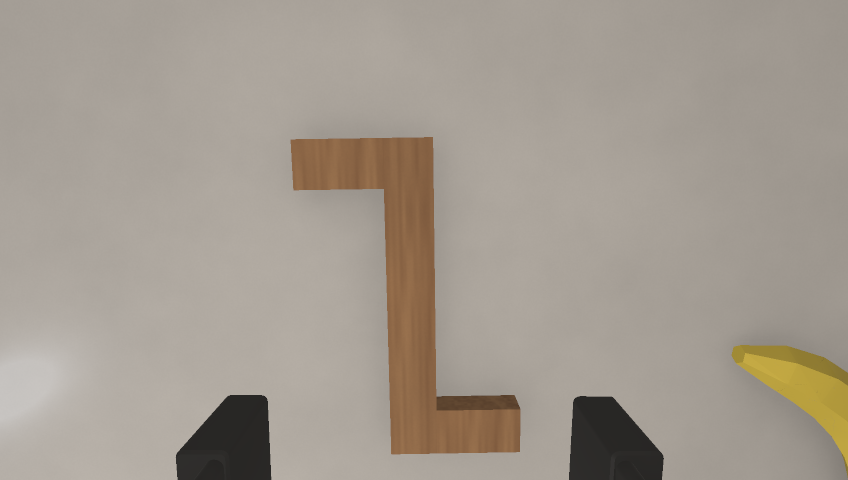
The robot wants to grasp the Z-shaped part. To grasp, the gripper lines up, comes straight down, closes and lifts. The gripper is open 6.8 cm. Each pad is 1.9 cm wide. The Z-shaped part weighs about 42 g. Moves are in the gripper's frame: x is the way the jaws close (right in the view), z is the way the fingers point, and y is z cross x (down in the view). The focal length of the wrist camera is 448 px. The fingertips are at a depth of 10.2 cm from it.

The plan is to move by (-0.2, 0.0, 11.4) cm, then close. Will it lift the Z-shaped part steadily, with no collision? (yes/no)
yes

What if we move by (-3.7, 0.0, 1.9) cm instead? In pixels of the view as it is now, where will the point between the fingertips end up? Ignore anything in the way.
(282, 398)

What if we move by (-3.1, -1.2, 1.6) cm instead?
(300, 361)

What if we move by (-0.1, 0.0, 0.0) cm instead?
(415, 440)
